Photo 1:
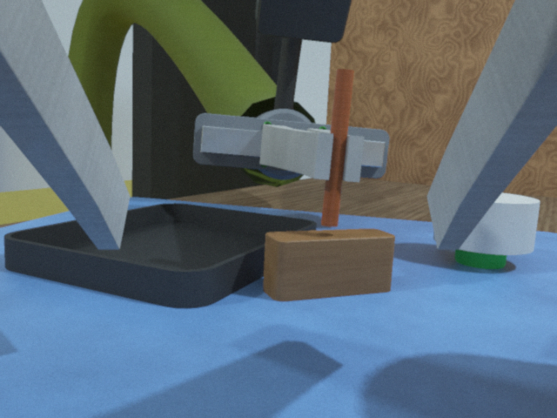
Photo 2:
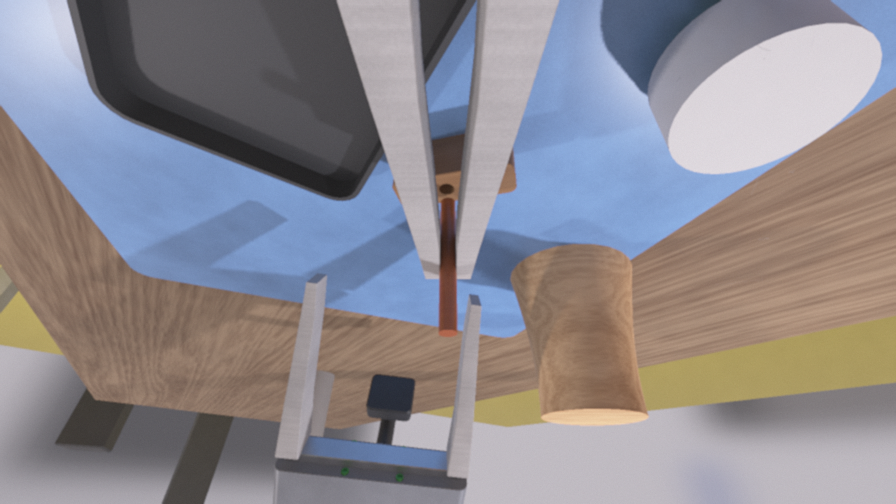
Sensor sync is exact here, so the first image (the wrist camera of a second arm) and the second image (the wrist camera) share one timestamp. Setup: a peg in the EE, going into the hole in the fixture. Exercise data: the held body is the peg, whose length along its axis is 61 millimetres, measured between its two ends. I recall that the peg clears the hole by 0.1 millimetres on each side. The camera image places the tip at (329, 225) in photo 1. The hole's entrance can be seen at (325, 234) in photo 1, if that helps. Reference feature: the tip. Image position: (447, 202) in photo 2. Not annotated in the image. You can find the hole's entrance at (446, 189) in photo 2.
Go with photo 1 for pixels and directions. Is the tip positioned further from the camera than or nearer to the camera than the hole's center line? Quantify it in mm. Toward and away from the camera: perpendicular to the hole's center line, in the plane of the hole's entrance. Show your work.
Photo 1: tip at (329, 225), hole at (325, 234)
Photo 2: tip at (447, 202), hole at (446, 189)
Let g be the gap along the axis, d the offset away from photo 1's camera, and s the offset to the right in photo 1
s ≈ 1.5 mm
In photo 1 it looks 3.9 mm out along the axis: 0.98 g + 0.2 d = 3.9
In photo 2 it looks 5.9 mm out along the axis: 0.73 g - 0.68 d + 0.12 s = 5.9
Solving: g = 4.7 mm, d = -3.4 mm
=> 3.4 mm nearer
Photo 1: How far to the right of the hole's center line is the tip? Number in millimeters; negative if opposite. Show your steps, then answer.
Tip at (329, 225), hole at (325, 234)
Gap along the axis ≈ 4.7 mm
Pushed straight in, it lands at (328, 236)
Its miss has a component of 3.8 px to the right
Scale that way ≈ 2.45 px/mm
Offset = 3.8 / 2.45 = 1.6 mm
=> 1.6
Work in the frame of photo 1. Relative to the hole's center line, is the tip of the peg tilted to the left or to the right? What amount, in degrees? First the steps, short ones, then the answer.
Tip at (329, 225)
50 mm back along its center line: (342, 100)
If it were straight, that would be at (337, 99)
The difference has a component of 4.8 px to the right
At about 2.57 px/mm, that's 4.8 / 2.57 = 1.9 mm
Its rear end leans asin(1.9 / 50) = 2° that way, so its tip points to the left
=> 2 degrees left
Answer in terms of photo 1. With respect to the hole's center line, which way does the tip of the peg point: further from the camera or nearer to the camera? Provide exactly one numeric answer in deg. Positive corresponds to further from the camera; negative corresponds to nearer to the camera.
-1
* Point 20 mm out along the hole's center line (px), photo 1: (328, 186)
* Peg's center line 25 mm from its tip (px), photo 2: (447, 248)
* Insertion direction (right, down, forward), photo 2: [0.04, -0.83, 0.55]
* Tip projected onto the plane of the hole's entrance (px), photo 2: (448, 195)
